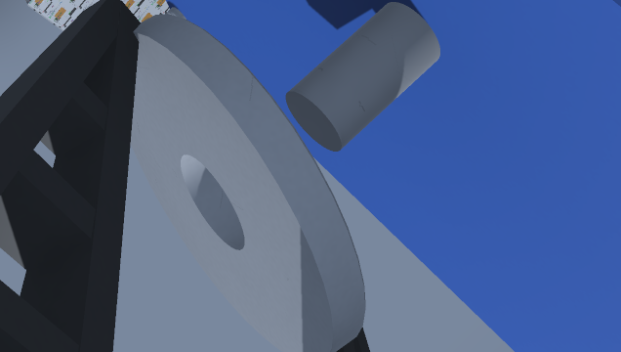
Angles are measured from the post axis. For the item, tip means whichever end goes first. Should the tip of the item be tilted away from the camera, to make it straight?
No

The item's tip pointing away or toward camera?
away

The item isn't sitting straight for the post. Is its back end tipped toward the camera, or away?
Toward

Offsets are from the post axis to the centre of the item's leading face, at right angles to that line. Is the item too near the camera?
No

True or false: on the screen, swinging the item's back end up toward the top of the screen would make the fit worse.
True

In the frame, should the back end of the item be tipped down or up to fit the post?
down

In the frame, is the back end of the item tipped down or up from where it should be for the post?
up
